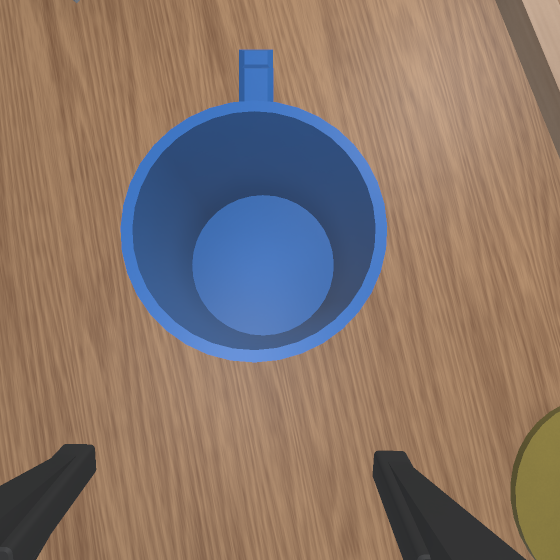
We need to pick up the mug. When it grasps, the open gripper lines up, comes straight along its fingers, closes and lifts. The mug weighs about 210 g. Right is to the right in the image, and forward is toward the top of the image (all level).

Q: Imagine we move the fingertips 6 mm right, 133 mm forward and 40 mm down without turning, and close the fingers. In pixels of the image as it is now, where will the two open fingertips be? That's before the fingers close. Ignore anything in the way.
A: (170, 93) and (354, 99)

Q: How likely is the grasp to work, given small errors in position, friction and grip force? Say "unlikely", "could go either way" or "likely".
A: likely
